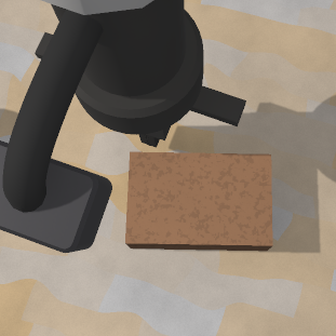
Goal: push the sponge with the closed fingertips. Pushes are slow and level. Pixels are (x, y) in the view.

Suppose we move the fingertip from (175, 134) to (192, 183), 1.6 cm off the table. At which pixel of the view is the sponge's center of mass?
(199, 202)

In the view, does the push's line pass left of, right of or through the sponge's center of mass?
Through it

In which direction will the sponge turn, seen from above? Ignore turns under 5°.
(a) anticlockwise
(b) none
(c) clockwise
b
